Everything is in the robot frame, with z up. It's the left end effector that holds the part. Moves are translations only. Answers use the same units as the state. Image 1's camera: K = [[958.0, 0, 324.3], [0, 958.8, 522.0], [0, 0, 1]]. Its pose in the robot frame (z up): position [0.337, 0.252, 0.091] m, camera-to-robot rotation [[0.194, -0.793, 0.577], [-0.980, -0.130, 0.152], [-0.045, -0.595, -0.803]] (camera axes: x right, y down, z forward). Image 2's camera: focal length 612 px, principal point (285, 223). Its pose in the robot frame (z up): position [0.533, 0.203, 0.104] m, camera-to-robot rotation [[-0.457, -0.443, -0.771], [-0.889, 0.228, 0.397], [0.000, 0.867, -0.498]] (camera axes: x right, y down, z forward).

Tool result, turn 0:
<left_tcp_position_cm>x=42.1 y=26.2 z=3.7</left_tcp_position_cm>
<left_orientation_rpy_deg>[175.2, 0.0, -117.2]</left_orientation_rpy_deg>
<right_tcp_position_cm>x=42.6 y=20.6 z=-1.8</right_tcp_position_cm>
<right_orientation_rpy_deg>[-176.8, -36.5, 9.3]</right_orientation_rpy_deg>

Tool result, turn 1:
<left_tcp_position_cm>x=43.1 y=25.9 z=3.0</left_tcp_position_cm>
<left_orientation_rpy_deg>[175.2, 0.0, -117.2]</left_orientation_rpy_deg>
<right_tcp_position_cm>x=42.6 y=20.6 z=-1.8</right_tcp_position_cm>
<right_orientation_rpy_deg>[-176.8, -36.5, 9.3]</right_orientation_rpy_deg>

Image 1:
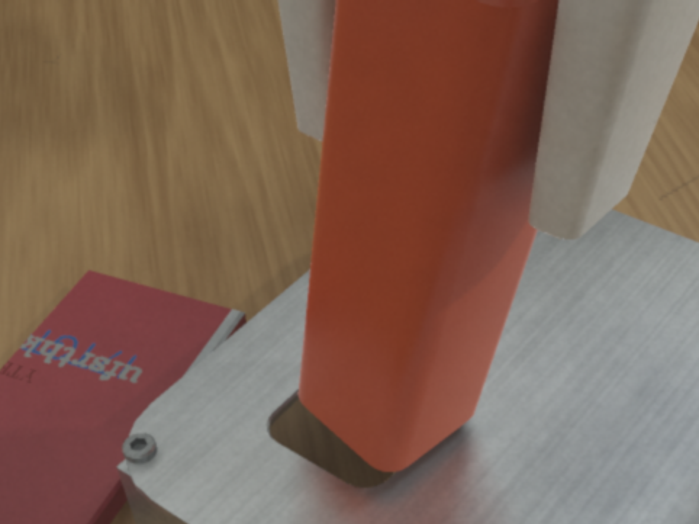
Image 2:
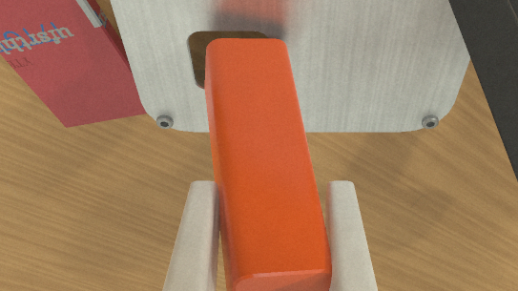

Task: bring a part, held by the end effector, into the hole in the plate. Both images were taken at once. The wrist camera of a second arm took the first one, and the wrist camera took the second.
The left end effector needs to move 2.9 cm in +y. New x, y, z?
x=43.1 y=28.8 z=3.0
